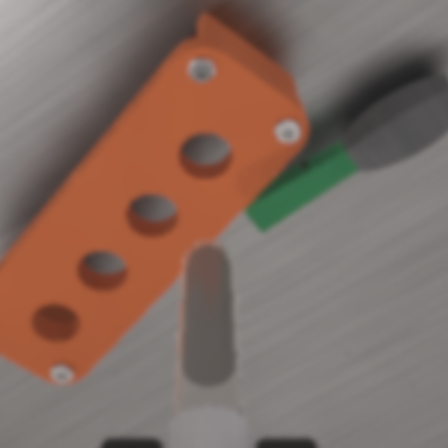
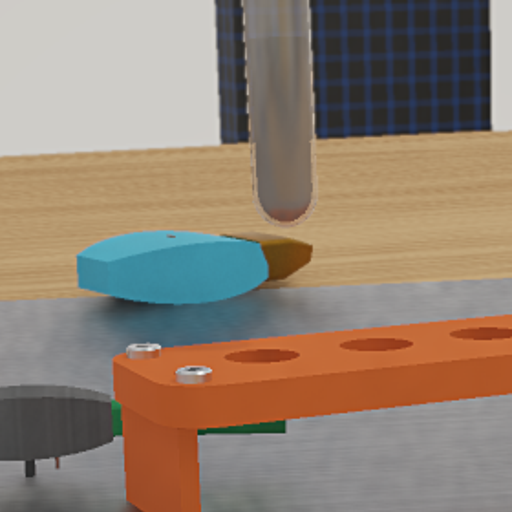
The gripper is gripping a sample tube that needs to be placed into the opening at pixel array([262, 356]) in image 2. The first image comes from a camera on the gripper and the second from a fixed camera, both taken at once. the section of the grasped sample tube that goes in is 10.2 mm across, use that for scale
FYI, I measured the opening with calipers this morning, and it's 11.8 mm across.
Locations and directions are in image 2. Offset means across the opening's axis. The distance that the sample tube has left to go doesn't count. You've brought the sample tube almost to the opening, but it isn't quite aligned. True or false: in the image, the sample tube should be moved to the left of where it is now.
True
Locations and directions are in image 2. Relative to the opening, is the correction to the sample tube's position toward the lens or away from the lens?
Toward the lens
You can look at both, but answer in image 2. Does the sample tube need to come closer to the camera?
Yes.
